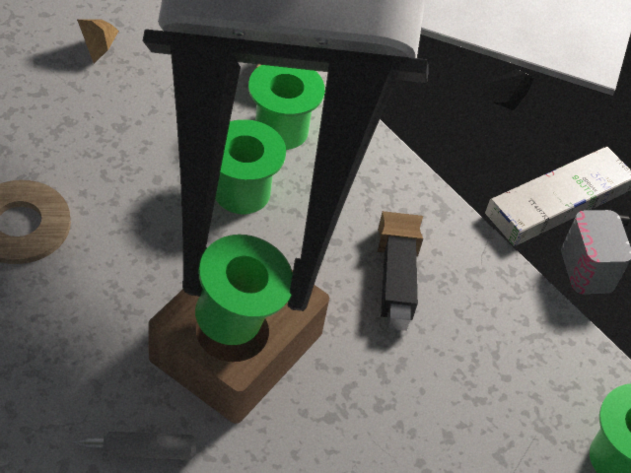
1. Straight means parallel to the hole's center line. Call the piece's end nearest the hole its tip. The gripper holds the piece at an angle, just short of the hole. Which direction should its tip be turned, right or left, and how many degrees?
Right, 11 degrees

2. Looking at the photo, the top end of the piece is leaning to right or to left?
right

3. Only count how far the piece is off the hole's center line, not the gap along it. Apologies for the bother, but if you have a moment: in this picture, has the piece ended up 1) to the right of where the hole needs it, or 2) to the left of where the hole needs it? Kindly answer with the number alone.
2

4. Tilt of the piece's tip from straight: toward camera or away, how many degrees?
Away, 2°

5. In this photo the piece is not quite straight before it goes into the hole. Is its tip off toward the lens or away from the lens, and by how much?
Away from the lens, 2°

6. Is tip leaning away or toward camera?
away
